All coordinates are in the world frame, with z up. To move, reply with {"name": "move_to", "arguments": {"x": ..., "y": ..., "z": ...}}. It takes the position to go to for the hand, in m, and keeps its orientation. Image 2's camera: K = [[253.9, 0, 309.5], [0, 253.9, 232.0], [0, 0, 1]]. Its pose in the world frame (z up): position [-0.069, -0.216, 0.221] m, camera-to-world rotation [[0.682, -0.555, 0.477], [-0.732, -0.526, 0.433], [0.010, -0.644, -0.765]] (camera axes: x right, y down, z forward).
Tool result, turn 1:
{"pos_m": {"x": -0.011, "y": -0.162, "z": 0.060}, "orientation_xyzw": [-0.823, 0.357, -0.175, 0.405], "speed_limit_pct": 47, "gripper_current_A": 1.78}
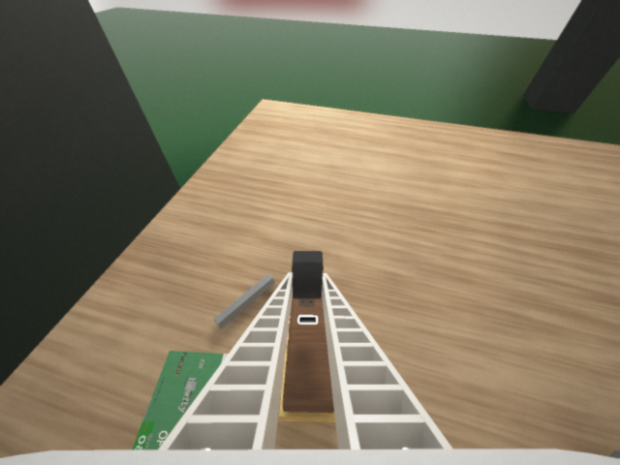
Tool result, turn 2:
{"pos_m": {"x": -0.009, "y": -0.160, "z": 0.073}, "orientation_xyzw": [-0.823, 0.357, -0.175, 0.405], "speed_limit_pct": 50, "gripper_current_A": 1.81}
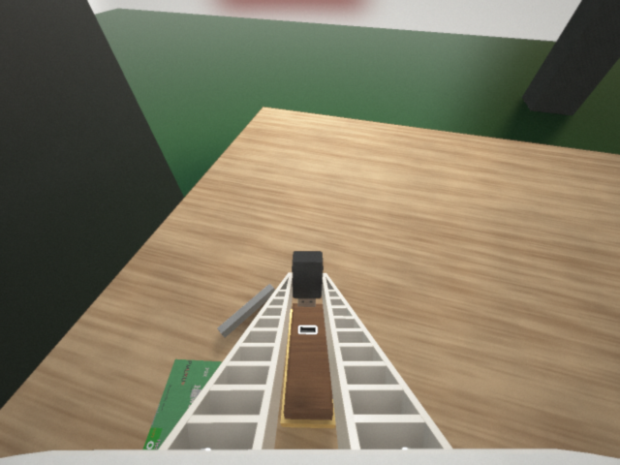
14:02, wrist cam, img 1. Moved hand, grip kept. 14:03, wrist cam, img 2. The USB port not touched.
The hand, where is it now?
{"x": -0.009, "y": -0.160, "z": 0.073}

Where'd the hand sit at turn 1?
{"x": -0.011, "y": -0.162, "z": 0.060}
